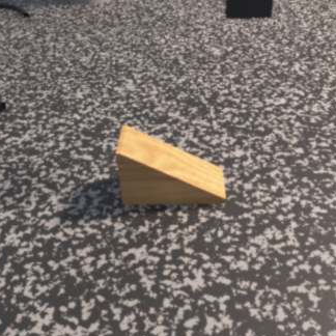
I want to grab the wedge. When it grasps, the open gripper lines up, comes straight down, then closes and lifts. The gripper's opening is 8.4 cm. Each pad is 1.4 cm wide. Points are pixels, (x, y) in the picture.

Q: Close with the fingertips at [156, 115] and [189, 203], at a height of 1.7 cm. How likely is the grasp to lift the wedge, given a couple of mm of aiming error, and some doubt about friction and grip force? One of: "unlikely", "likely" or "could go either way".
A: could go either way
